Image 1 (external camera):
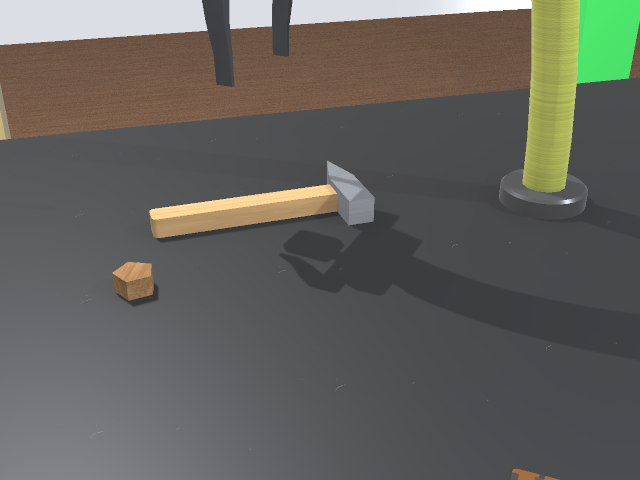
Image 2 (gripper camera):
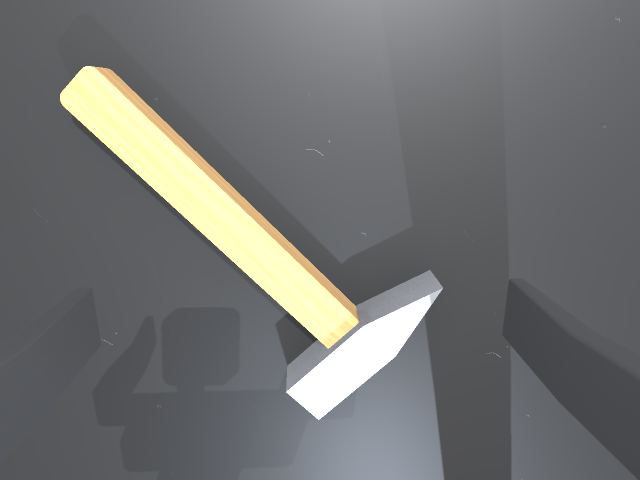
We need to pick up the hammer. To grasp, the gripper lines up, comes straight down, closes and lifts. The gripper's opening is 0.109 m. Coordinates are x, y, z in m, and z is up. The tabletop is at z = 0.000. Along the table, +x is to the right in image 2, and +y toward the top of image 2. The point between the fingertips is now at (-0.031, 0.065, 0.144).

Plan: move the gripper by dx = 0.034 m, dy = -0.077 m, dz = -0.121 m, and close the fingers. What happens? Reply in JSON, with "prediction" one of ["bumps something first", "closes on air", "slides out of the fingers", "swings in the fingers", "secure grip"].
{"prediction": "secure grip"}

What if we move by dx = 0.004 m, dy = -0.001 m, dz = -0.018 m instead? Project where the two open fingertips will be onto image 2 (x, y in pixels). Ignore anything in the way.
(135, 293) and (493, 285)

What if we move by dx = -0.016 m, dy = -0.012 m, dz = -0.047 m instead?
(111, 290) and (407, 284)

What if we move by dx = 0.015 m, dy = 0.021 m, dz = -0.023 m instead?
(171, 217) and (532, 211)

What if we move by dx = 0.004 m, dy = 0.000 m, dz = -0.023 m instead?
(140, 284) and (487, 276)

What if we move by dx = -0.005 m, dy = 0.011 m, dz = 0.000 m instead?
(70, 278) and (491, 270)

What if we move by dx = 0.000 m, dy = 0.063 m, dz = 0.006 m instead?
(41, 58) and (551, 57)

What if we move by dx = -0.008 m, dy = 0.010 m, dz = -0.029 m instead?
(104, 247) and (446, 241)
